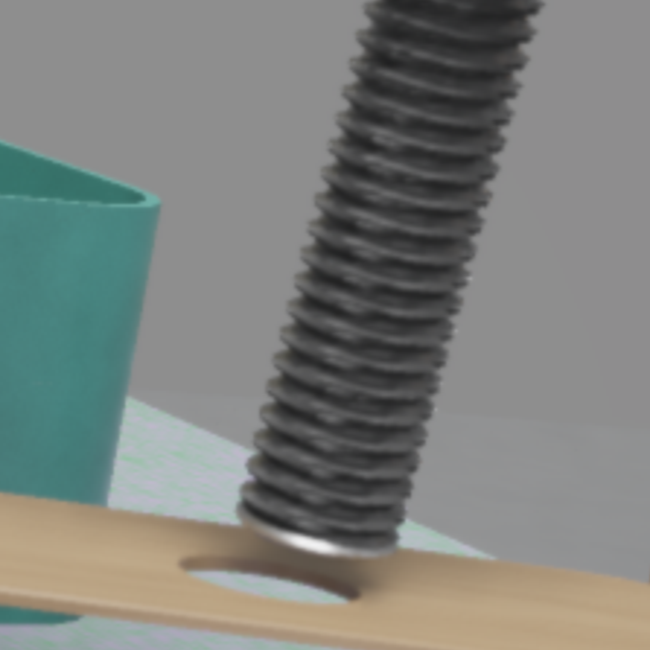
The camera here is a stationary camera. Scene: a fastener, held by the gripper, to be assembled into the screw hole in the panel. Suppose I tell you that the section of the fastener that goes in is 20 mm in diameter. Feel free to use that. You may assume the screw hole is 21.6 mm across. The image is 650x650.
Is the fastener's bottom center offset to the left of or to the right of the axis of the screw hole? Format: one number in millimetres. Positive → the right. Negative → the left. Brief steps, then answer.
Bottom at (314, 533), screw hole at (269, 579)
Gap along the axis ≈ 5.8 mm
Pushed straight in, it lands at (305, 582)
Its miss has a component of 36.0 px to the right
Scale that way ≈ 8.69 px/mm
Offset = 36.0 / 8.69 = 4.1 mm
Answer: +4.1

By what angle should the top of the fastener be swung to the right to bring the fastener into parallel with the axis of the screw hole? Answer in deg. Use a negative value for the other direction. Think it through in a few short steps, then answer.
Bottom at (314, 533)
50 mm back along its center line: (423, 119)
If it were straight, that would be at (395, 107)
The difference has a component of 29.6 px to the right
At about 8.92 px/mm, that's 29.6 / 8.92 = 3.3 mm
Its top leans asin(3.3 / 50) = 4° that way, so its bottom points to the left
Answer: -4

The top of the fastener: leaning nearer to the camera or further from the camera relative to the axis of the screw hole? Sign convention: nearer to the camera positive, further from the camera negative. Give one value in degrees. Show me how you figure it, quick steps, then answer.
If it were straight, the fastener would be seen about 80° from end-on
It's seen about 74° from end-on
Its top leans 80 - 74 = 6° nearer to the camera, so its bottom points further from the camera
Answer: +6

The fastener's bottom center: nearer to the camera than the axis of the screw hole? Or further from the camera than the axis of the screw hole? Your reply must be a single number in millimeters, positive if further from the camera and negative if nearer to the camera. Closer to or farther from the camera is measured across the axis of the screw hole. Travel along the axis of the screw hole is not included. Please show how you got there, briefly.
Bottom at (314, 533), screw hole at (269, 579)
Gap along the axis ≈ 5.8 mm
Pushed straight in, it lands at (305, 582)
Its miss has a component of 3.6 px further from the camera
Scale that way ≈ 1.59 px/mm
Offset = 3.6 / 1.59 = 2.3 mm
Answer: +2.3
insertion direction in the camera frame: [-0.16, 0.96, 0.22]
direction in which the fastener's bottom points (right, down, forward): [-0.20, 0.92, 0.32]
